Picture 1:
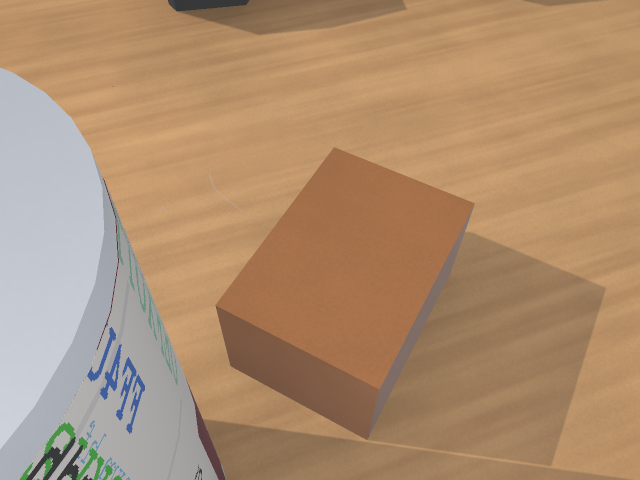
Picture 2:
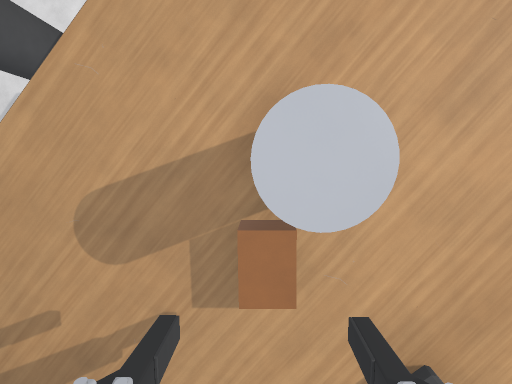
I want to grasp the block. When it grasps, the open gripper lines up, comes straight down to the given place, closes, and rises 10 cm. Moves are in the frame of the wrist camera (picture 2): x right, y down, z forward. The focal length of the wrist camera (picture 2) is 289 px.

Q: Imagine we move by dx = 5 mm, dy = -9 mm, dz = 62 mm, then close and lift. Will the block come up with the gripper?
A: No.
